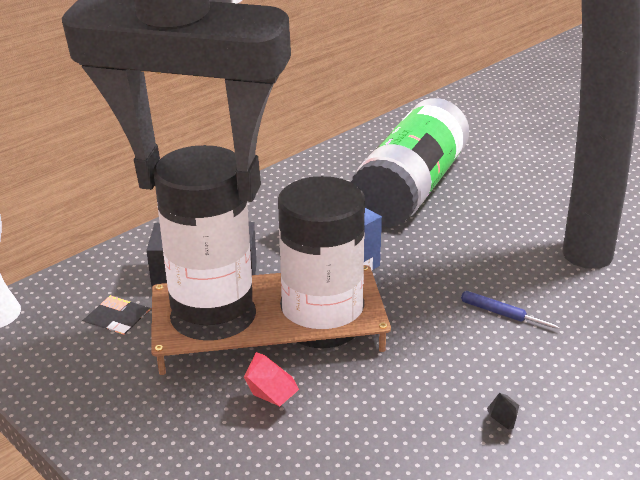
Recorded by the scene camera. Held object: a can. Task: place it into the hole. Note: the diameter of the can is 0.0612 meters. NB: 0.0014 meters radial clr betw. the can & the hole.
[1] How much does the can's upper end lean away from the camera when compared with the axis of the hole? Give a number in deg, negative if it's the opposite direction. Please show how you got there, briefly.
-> If it were straight, the can would be seen about 53° from end-on
It's seen about 53° from end-on
Its upper end leans 53 - 53 = 0°
Final answer: 0
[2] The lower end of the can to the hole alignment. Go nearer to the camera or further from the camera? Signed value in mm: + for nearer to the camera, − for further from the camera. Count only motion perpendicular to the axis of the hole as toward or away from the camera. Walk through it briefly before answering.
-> Leading end at (211, 300), hole at (213, 311)
Gap along the axis ≈ 9.5 mm
Pushed straight in, it lands at (212, 311)
Its miss has a component of 0.9 px further from the camera
Scale that way ≈ 0.82 px/mm
Offset = 0.9 / 0.82 = 1.1 mm
Final answer: +1.1
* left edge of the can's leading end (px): (172, 304)
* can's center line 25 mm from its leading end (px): (209, 273)
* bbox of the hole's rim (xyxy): [170, 286, 256, 339]
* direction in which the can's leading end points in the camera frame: [0.00, 0.83, 0.55]
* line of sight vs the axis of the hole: 52°
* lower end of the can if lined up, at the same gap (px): (212, 301)
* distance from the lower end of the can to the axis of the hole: 1.1 mm
